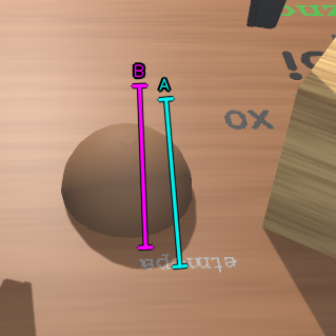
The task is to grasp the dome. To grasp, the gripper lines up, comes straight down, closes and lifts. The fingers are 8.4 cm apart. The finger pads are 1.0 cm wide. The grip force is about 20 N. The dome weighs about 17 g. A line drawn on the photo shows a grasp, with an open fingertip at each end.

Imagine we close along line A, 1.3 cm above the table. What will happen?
It slips out of the fingers as they lift.
